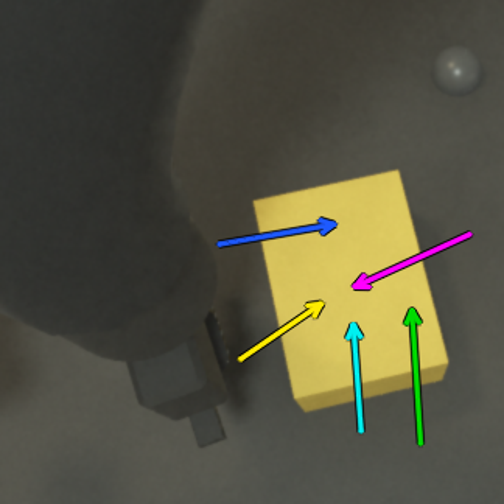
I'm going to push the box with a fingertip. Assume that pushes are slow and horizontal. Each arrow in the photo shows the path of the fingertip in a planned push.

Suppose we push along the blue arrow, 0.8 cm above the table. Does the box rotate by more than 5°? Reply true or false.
true
